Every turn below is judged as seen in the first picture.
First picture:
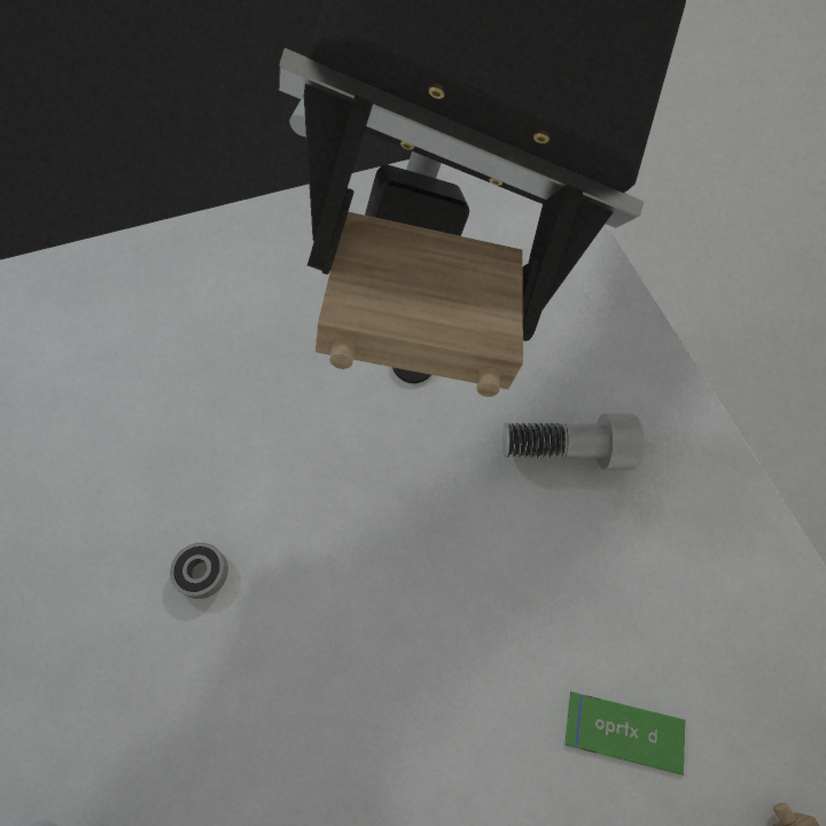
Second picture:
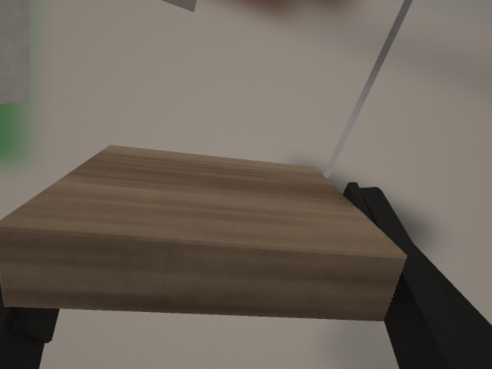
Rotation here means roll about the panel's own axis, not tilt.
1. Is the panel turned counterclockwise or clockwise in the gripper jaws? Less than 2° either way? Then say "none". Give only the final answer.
Counterclockwise
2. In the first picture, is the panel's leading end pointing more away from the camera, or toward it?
Toward
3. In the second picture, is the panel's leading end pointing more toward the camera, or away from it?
Away
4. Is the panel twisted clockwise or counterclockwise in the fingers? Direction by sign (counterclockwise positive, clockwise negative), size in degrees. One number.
10
